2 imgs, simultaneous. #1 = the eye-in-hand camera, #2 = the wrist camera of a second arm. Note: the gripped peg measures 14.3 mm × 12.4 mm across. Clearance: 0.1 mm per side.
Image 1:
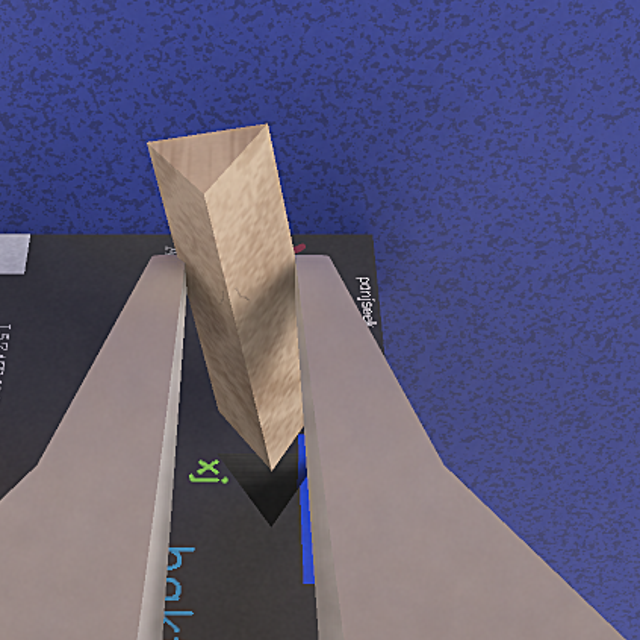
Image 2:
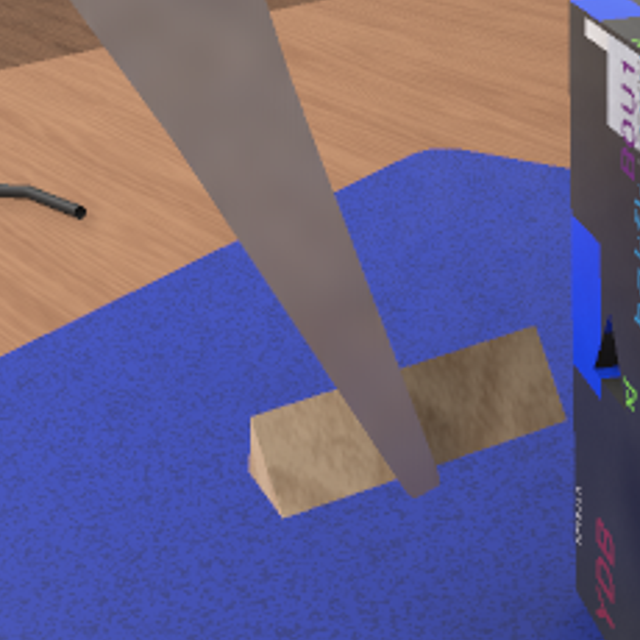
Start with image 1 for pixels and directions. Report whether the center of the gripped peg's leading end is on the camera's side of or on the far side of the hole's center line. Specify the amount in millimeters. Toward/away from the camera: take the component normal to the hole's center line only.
0 mm
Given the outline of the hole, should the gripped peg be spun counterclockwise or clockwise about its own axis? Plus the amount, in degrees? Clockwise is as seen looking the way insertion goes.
0°
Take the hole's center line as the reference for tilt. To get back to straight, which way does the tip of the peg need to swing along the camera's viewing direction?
Away from the camera
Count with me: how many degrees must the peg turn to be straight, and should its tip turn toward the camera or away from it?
4 degrees, away from the camera.
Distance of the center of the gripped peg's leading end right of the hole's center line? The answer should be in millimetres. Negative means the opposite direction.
0
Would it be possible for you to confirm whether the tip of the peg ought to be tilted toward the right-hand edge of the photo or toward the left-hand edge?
It ought to be tilted toward the left-hand edge.
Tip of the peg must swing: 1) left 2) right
1
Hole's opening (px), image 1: x=270, y=477
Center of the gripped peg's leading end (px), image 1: x=271, y=425
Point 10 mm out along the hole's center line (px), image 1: x=271, y=428
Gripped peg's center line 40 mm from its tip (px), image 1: x=212, y=178
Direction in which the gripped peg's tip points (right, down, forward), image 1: [0.18, 0.77, 0.61]
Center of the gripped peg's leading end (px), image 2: x=540, y=375
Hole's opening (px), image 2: x=609, y=364
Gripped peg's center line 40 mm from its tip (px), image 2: x=285, y=461
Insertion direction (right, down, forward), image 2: [0.97, -0.14, 0.19]
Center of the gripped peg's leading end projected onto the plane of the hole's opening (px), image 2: x=609, y=365
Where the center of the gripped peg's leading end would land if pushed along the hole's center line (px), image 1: x=270, y=476
